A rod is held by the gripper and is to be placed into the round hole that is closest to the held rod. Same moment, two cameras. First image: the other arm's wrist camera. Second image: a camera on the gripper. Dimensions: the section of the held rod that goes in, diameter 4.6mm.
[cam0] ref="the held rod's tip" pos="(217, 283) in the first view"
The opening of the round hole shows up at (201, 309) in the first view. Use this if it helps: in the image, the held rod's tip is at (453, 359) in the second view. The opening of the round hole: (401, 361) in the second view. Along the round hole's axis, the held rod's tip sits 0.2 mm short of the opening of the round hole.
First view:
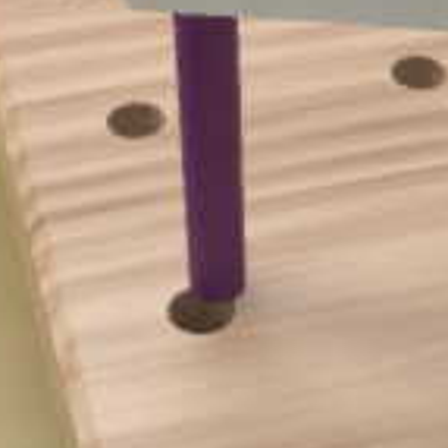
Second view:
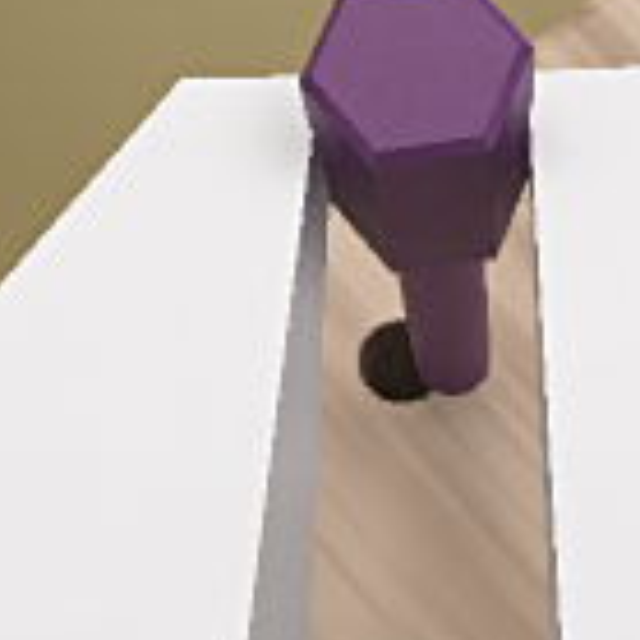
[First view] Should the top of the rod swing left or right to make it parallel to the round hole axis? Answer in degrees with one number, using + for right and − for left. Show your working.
Leading end at (217, 283)
20 mm back along its center line: (208, 80)
If it were straight, that would be at (208, 80)
The difference has a component of 0.2 px right
At about 13.77 px/mm, that's 0.2 / 13.77 = 0.0 mm
Its top leans asin(0.0 / 20) = 0° that way
So: 0

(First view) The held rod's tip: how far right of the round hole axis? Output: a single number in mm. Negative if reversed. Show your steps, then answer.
Leading end at (217, 283), round hole at (201, 309)
Gap along the axis ≈ 0.2 mm
Pushed straight in, it lands at (217, 285)
Its miss has a component of 17.4 px right
Scale that way ≈ 12.47 px/mm
Offset = 17.4 / 12.47 = 1.4 mm
So: 1.4
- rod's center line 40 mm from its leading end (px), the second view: (422, 118)
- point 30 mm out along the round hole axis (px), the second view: (365, 199)
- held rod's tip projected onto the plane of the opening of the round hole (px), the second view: (453, 360)
